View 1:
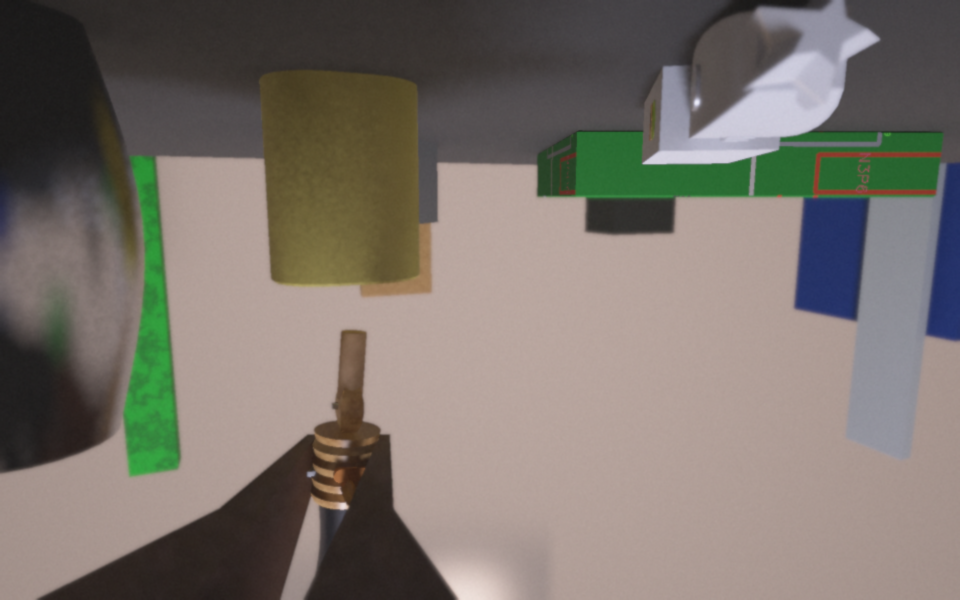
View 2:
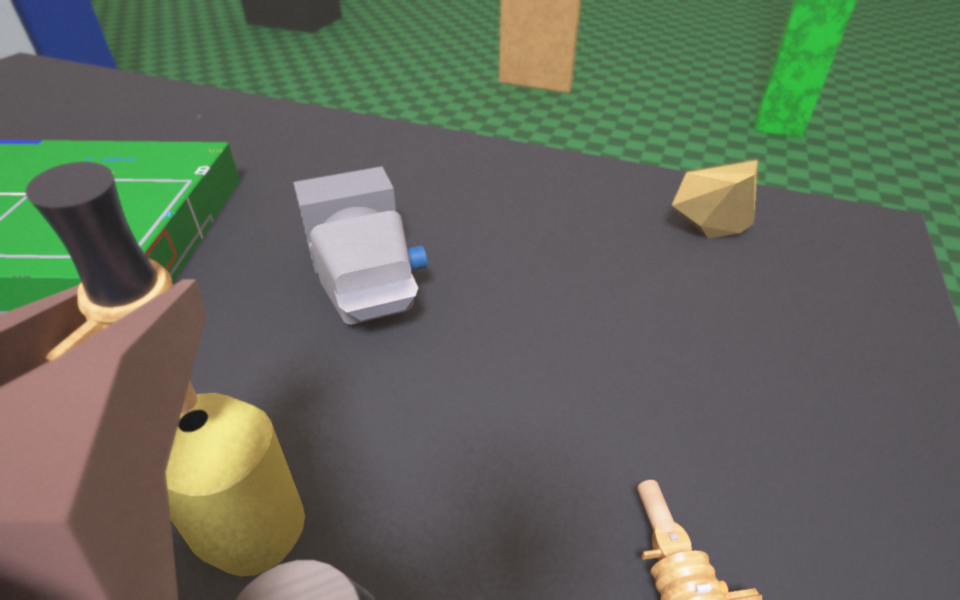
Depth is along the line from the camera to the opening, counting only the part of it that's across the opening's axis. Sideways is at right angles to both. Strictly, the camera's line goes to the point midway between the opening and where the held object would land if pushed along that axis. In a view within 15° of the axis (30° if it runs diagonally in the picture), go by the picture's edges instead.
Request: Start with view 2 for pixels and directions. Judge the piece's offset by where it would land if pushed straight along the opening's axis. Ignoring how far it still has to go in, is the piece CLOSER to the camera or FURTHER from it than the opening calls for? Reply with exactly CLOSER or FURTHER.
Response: CLOSER
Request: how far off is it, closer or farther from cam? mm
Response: closer, 5.1 mm
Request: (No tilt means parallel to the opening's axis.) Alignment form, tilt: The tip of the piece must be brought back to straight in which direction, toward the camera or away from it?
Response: The tip must be brought back 6.9° toward the camera.
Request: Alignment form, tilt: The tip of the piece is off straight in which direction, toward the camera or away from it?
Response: The tip is off straight by 6.9° away from the camera.
